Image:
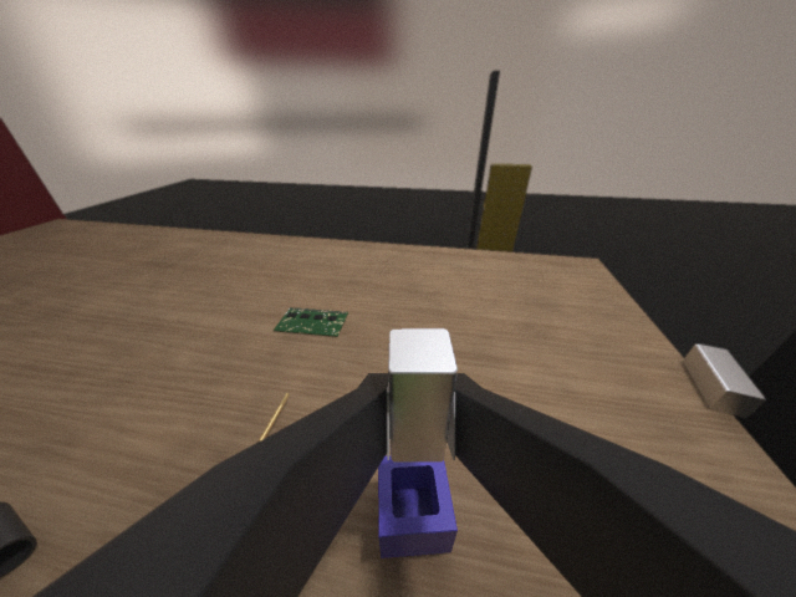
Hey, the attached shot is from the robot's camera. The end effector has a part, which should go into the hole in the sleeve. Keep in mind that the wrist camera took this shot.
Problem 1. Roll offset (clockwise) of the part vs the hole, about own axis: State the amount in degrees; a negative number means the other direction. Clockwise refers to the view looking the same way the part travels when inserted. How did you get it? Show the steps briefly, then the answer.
Across its bottom, its midline runs from (392, 437) to (440, 437)
Matched to the hole, that would run from (392, 438) to (440, 435)
So it's rolled about 4° clockwise
Final answer: 4
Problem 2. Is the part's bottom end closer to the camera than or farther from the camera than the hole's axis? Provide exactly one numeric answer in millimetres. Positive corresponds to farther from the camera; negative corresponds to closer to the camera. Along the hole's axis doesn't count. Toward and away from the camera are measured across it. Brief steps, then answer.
Bottom at (416, 437), hole at (414, 489)
Gap along the axis ≈ 38.3 mm
Pushed straight in, it lands at (413, 481)
Its miss has a component of 8.2 px farther from the camera
Scale that way ≈ 2.26 px/mm
Offset = 8.2 / 2.26 = 3.6 mm
Final answer: 3.6
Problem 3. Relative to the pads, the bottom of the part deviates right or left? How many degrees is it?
0 degrees
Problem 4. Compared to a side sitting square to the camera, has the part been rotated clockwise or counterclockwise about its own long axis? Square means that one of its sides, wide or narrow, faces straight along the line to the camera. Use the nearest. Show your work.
Across its bottom, its midline runs from (392, 437) to (440, 437)
Square to the camera, that would run from (392, 435) to (440, 439)
So it's rolled about 6° counterclockwise
Final answer: counterclockwise
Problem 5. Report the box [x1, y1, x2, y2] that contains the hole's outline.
[390, 465, 440, 518]
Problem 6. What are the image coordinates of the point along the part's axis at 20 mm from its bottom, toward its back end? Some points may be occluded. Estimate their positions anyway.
(418, 406)
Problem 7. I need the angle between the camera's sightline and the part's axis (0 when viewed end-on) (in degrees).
32
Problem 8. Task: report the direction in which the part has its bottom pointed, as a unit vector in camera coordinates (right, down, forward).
[0.00, 0.84, 0.54]
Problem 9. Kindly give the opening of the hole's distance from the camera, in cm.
16.6 cm
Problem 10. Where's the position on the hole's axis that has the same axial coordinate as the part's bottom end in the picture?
(416, 445)
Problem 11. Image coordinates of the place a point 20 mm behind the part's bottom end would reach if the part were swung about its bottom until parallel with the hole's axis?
(418, 407)
